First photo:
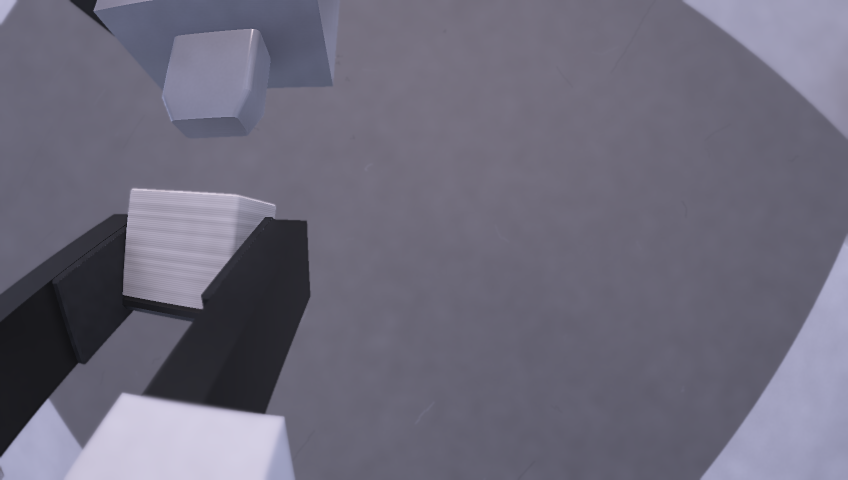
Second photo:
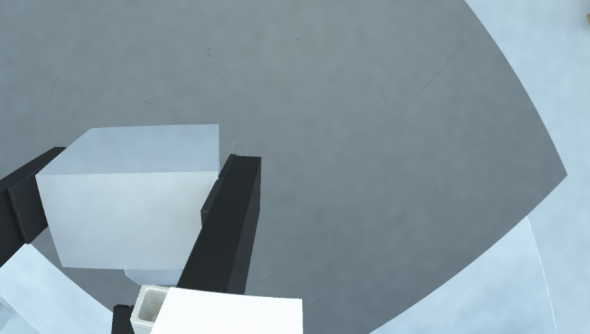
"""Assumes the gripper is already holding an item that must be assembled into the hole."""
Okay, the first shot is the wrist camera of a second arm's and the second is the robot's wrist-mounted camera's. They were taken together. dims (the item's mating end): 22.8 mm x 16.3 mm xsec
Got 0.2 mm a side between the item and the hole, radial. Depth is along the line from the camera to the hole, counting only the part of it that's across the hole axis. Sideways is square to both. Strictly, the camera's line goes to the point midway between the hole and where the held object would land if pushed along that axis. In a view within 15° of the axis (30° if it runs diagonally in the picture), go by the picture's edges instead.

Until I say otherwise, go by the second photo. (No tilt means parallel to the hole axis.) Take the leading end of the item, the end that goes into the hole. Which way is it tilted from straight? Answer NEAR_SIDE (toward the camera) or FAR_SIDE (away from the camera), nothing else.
NEAR_SIDE

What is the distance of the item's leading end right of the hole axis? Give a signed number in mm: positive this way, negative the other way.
-2

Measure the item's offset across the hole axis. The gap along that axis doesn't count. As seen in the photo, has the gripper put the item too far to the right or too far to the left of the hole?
It has put it too far to the left.

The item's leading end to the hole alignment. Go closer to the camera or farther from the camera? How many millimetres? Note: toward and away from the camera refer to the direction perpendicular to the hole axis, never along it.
Closer, 4 mm

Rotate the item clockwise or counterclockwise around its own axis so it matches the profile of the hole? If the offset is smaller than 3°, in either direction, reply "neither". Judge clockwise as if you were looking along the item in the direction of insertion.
Clockwise

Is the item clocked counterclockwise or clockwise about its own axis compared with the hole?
Counterclockwise

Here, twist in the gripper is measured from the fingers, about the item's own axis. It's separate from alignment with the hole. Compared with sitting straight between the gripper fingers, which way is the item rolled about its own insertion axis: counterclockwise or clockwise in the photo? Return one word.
counterclockwise

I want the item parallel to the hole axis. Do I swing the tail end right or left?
Right
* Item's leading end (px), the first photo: [210, 128]
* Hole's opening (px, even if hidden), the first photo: [204, 196]
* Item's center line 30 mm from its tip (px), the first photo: [228, 24]
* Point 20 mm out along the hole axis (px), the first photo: [216, 110]
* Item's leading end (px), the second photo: [158, 274]
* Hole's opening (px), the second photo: [167, 307]
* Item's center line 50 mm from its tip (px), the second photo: [139, 156]
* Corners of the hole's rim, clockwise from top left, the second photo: [146, 287], [196, 296], [190, 327], [136, 317]
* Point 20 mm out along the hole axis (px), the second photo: [162, 277]
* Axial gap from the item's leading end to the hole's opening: 17 mm
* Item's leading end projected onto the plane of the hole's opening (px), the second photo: [162, 299]
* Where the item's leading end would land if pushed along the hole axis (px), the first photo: [201, 197]

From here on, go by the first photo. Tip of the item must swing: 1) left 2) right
1

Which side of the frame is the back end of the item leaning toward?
Left
